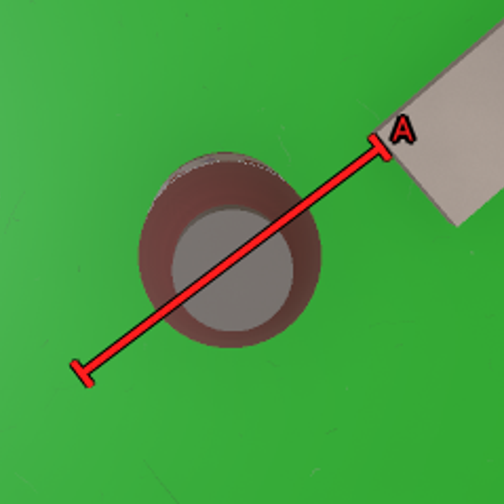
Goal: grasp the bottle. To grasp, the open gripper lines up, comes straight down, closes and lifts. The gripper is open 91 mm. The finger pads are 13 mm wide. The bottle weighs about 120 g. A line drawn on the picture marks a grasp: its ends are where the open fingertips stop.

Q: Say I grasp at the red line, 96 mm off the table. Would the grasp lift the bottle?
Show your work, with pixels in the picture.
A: Open fingertips: [82, 373] and [380, 147]
Way in: clear.
The fingers overlap it by 20 mm from their tips.
Width at the pads: 27 mm
Once gripped, the pads press on it head-on.
Weight: about 120 g
Center of mass: [227, 244], 0 mm horizontally from the middle of where it's gripped
The pads can hold that.
Answer: Yes
